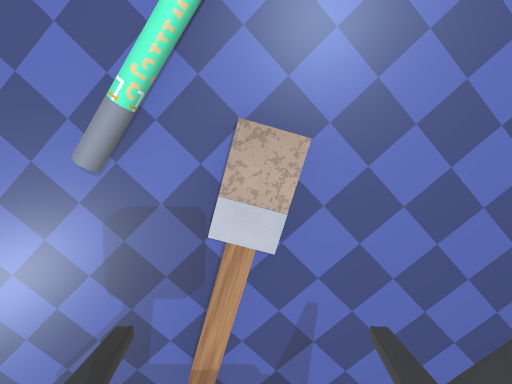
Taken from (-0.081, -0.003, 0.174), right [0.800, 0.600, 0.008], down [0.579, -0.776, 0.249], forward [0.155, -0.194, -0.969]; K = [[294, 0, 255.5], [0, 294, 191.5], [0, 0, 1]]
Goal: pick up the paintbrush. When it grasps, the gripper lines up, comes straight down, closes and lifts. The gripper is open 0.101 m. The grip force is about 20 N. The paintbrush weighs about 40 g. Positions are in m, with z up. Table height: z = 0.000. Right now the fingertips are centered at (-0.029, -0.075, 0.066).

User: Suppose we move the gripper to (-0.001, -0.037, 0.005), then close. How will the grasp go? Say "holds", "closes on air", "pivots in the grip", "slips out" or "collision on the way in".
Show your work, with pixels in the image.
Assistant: Open fingertips: (244, 241) and (406, 242)
Their height above the table: 0.005 m
Way in: a finger hits the paintbrush at (243, 246).
Answer: collision on the way in
